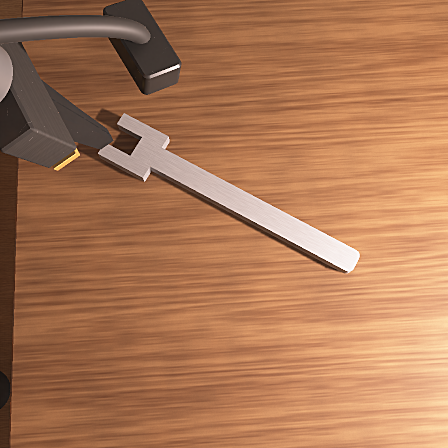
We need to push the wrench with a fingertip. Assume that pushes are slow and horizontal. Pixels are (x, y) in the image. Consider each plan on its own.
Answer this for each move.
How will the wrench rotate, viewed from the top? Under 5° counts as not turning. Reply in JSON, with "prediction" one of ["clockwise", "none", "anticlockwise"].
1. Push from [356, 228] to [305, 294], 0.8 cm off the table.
{"prediction": "clockwise"}
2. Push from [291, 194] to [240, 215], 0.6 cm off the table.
{"prediction": "clockwise"}
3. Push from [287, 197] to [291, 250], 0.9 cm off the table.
{"prediction": "clockwise"}
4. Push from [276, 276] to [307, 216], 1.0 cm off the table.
{"prediction": "anticlockwise"}
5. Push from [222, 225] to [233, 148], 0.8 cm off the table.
{"prediction": "anticlockwise"}
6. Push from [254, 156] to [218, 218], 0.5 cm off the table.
{"prediction": "clockwise"}
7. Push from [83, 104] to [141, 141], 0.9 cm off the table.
{"prediction": "none"}
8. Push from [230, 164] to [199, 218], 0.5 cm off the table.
{"prediction": "anticlockwise"}
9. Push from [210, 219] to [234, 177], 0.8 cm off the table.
{"prediction": "anticlockwise"}
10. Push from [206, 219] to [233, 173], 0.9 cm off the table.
{"prediction": "anticlockwise"}
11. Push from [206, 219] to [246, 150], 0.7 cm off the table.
{"prediction": "anticlockwise"}
